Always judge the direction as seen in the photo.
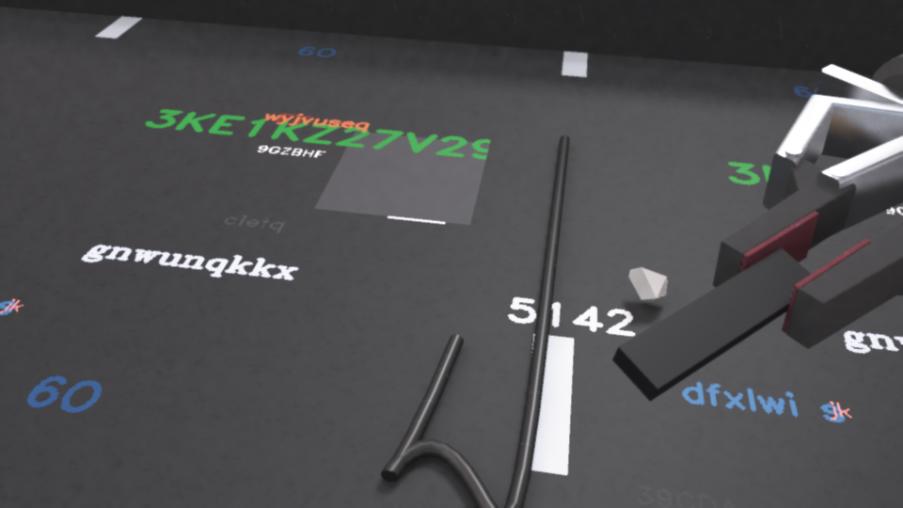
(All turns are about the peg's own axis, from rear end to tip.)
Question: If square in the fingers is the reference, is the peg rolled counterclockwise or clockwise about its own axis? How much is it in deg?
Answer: clockwise, 14°
